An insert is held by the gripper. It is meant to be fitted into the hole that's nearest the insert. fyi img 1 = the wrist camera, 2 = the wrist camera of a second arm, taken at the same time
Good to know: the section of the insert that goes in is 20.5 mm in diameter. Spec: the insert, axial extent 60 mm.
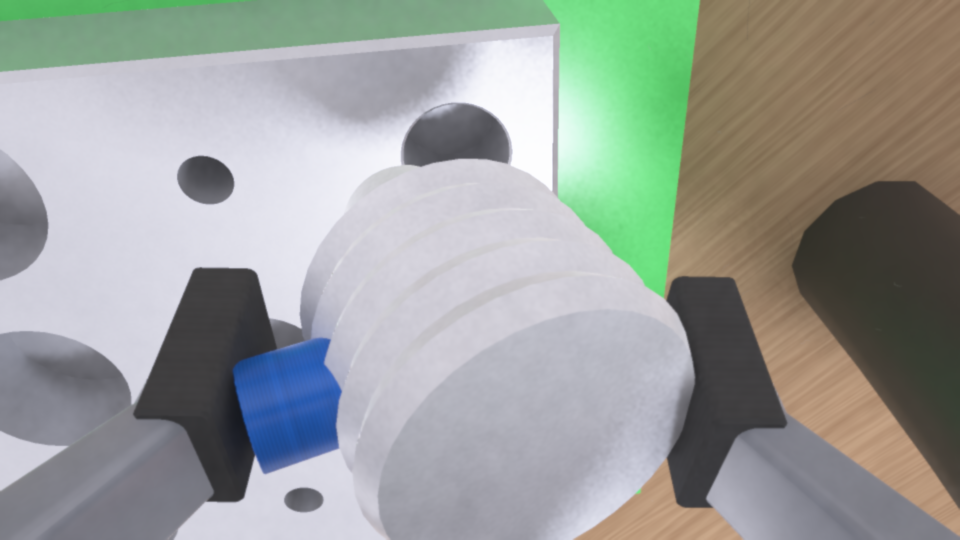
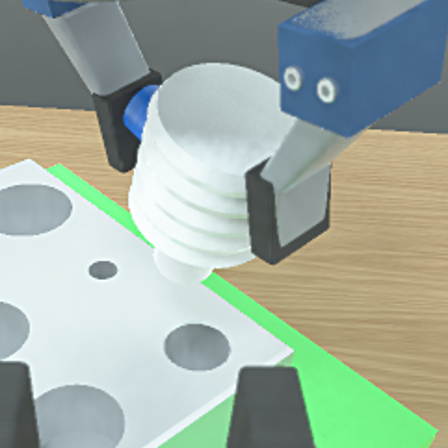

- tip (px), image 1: x=397, y=214
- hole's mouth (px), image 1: x=457, y=156
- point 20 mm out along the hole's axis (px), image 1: x=465, y=200
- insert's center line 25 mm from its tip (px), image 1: x=445, y=290
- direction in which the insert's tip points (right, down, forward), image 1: [-0.38, -0.53, 0.76]
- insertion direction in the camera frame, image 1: [-0.11, -0.57, 0.82]
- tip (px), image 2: x=183, y=260
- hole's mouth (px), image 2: x=197, y=345
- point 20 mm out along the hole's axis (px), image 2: x=201, y=303
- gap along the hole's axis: 28.3 mm
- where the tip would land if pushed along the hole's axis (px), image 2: x=179, y=321
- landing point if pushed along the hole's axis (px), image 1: x=395, y=148
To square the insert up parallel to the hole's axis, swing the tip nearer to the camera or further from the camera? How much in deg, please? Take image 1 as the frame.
1° further
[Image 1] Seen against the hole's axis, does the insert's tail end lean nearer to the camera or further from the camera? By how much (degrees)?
1° further
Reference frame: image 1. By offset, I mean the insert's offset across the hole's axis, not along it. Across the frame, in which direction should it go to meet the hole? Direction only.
right
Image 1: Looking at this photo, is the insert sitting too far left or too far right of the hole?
It's sitting too far left.
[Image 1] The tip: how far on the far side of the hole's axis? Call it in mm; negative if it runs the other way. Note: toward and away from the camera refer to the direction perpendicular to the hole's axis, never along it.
-3.4
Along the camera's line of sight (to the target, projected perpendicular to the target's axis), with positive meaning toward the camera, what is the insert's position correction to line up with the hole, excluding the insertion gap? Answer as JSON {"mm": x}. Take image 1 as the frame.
{"mm": -3.4}
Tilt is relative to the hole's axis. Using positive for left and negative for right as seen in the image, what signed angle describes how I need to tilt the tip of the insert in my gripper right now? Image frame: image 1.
-16°
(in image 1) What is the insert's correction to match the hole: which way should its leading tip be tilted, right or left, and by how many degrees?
Right, 16 degrees
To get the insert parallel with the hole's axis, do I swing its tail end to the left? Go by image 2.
yes
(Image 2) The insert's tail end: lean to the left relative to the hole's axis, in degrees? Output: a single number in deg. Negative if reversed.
-11
